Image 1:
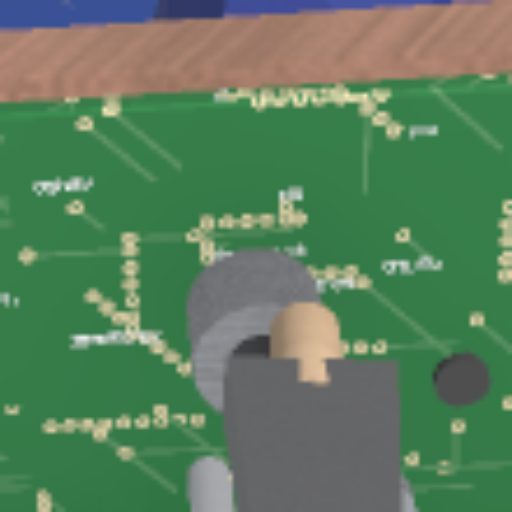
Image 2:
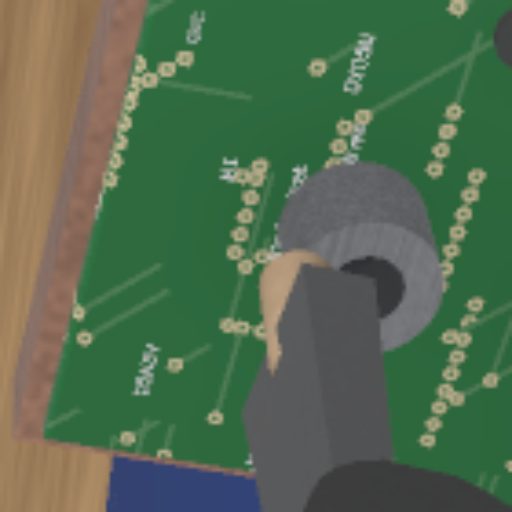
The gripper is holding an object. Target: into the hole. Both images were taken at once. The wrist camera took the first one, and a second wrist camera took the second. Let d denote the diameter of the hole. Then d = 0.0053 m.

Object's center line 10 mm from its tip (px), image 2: x=310, y=369
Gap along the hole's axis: 5.2 mm
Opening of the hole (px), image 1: x=261, y=364
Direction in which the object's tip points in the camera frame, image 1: [0.07, -0.60, 0.79]
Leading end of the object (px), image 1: x=304, y=330
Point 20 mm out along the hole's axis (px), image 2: x=403, y=456
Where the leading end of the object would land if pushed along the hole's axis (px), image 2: x=289, y=241
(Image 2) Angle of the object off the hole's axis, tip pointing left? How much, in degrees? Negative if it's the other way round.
-1
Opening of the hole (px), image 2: x=366, y=290
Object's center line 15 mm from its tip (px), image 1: x=314, y=447
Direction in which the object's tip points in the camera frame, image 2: [0.02, -0.63, 0.78]
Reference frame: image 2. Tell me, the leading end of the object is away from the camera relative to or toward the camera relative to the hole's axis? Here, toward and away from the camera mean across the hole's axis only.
Toward
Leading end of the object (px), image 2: x=296, y=281
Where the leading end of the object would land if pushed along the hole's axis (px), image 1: x=297, y=293
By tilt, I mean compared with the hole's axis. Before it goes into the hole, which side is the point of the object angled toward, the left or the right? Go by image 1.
It's angled toward the right.
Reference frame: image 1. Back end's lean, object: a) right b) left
b
